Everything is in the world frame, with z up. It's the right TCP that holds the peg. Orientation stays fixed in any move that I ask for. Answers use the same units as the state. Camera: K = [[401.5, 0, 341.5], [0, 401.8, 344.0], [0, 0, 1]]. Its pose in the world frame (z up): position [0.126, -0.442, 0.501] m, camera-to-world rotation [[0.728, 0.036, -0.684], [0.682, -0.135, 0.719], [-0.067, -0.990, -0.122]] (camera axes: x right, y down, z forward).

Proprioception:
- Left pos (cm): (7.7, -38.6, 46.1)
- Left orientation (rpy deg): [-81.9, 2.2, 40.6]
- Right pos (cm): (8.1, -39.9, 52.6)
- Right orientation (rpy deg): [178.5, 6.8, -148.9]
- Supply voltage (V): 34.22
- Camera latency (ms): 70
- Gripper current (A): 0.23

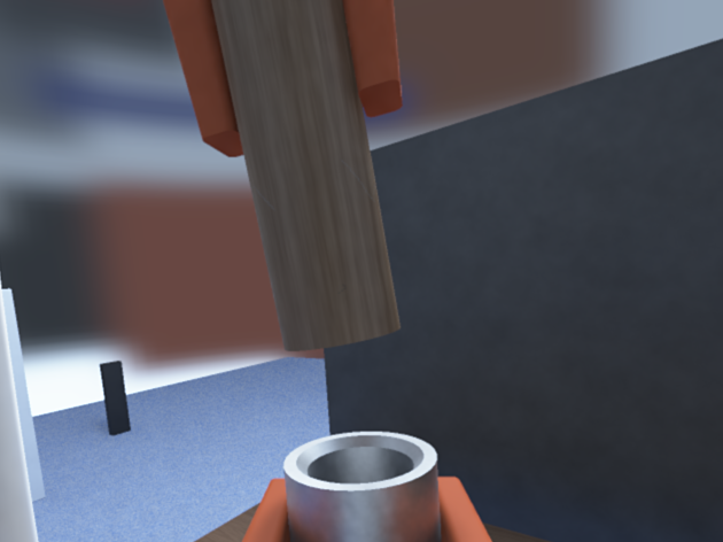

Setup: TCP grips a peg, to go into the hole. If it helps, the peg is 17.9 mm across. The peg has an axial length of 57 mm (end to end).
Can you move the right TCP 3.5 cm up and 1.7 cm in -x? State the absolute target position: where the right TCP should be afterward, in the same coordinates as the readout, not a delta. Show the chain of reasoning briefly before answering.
Now at (8.1, -39.9, 52.6)
Move by (-1.7, 0.0, 3.5)
x: 8.1 - 1.7 = 6.4
y: -39.9 + 0.0 = -39.9
z: 52.6 + 3.5 = 56.1
So: (6.4, -39.9, 56.1)
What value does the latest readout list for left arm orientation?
[-81.9, 2.2, 40.6]
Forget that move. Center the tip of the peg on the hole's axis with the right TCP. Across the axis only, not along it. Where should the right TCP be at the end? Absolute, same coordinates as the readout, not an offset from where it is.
(7.8, -39.4, 52.6)
